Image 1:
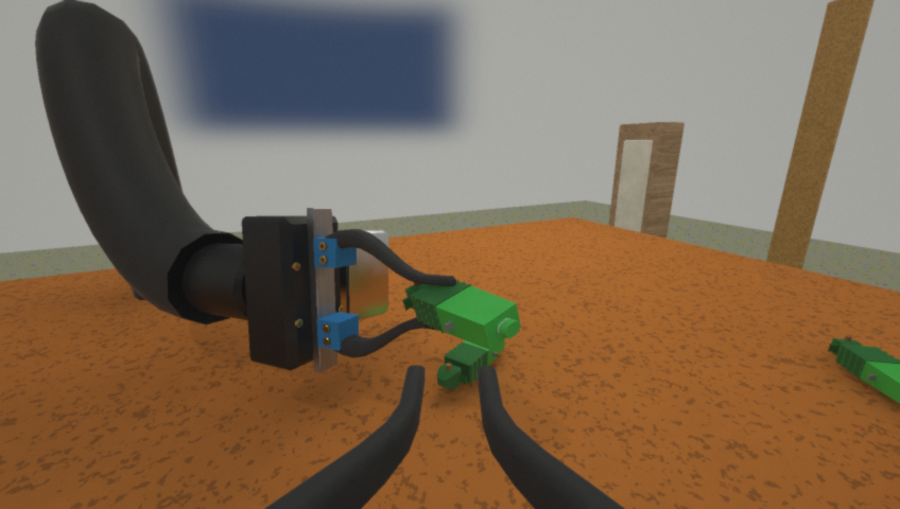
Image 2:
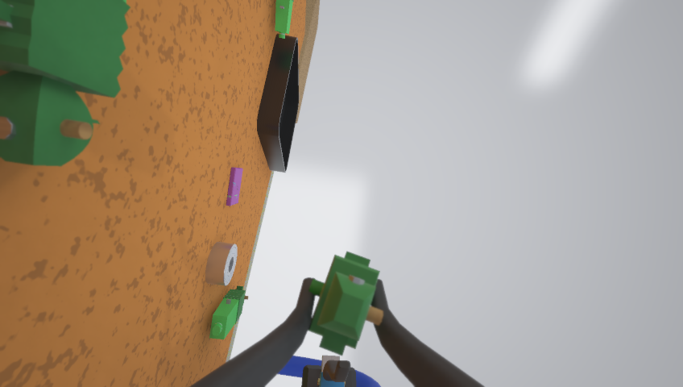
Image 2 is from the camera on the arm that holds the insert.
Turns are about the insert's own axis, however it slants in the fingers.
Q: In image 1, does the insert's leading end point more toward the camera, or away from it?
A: Toward
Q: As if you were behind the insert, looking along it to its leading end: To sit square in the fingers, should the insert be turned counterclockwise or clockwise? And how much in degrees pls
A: 19 degrees counterclockwise
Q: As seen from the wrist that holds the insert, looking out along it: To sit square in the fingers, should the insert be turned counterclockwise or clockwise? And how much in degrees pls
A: 19 degrees counterclockwise
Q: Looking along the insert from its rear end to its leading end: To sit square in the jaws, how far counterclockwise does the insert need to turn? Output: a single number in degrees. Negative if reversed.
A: 19
